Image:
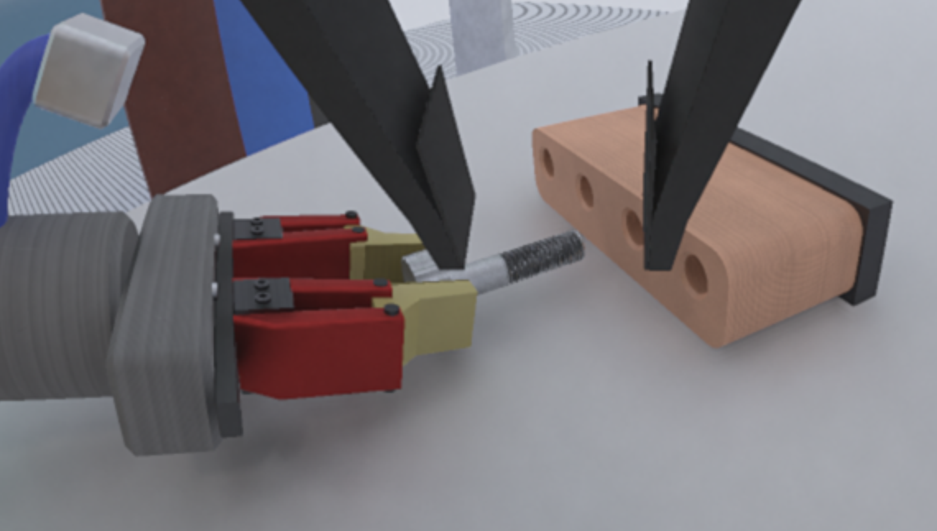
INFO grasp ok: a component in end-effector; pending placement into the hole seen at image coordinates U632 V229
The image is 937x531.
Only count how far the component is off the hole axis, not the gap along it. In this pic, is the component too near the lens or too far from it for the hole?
Too far
